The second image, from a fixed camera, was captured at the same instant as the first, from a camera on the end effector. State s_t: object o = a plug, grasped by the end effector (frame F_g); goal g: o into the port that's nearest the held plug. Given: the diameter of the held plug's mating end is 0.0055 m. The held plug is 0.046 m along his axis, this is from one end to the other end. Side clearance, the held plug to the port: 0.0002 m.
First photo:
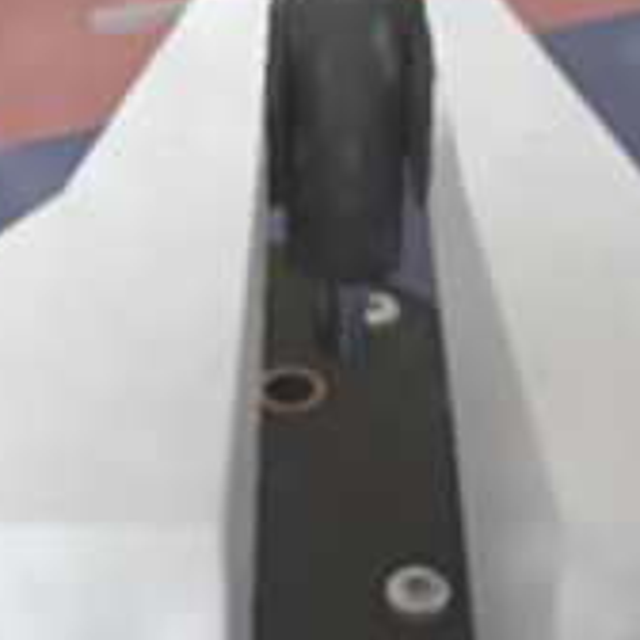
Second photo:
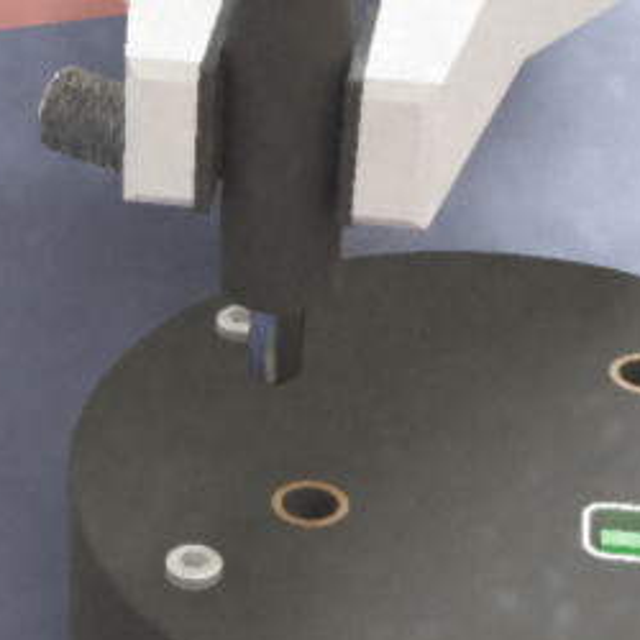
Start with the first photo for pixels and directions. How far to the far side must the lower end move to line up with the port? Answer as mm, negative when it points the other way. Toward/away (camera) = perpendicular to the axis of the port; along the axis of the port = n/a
7
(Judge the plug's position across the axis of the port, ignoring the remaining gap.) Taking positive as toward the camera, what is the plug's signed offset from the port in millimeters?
+7 mm
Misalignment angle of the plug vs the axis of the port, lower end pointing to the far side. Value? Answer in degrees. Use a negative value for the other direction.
-2
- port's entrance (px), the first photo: (289, 388)
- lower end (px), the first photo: (340, 349)
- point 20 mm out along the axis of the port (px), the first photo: (288, 232)
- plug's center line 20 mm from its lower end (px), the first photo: (344, 175)
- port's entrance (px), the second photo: (310, 503)
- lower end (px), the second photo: (274, 374)
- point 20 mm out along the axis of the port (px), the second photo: (323, 335)
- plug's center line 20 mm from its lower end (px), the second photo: (282, 201)
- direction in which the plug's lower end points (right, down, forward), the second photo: [0.04, 0.74, 0.67]
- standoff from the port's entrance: 10 mm
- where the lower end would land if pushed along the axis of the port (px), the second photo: (268, 458)
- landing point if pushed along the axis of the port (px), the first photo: (339, 430)
